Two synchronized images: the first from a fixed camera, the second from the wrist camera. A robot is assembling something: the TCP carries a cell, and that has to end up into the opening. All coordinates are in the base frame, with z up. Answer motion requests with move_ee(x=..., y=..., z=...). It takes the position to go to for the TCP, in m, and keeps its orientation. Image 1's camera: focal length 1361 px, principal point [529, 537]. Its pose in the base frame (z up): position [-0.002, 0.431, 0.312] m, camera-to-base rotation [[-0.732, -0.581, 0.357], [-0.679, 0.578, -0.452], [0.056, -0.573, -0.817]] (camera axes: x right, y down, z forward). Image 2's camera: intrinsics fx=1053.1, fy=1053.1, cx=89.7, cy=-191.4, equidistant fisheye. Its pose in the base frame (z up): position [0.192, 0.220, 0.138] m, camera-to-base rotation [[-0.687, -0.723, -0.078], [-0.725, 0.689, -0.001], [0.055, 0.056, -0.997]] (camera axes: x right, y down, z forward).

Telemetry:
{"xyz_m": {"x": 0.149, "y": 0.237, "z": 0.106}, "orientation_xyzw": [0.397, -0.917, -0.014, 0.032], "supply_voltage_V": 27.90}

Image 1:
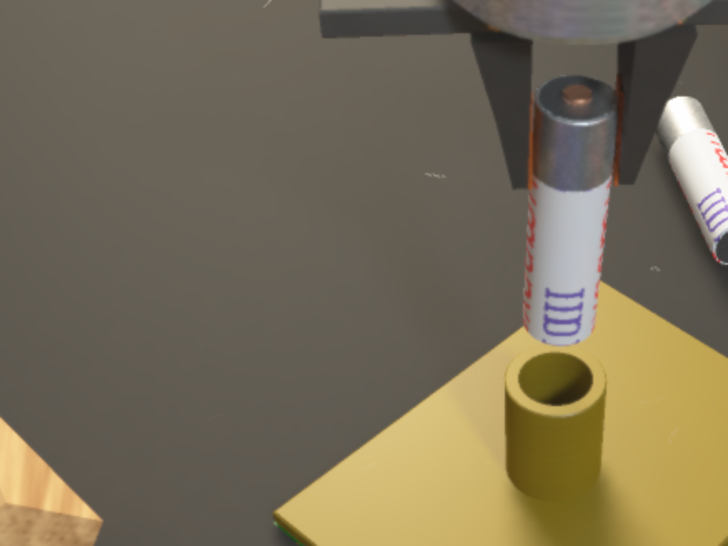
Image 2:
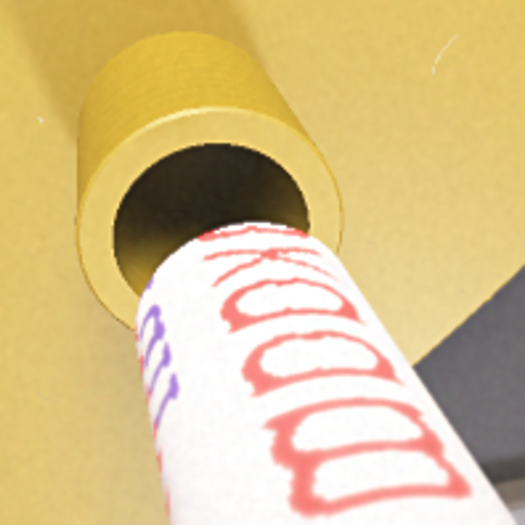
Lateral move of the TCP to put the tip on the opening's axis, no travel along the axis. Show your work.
Now at {"x": 0.149, "y": 0.237, "z": 0.106}
Move by {"x": 0.000, "y": 0.001, "z": 0.000}
x: 0.149 + 0.000 = 0.149
y: 0.237 + 0.001 = 0.238
z: 0.106 + 0.000 = 0.106
Final answer: move_ee(x=0.149, y=0.238, z=0.106)

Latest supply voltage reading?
27.90 V
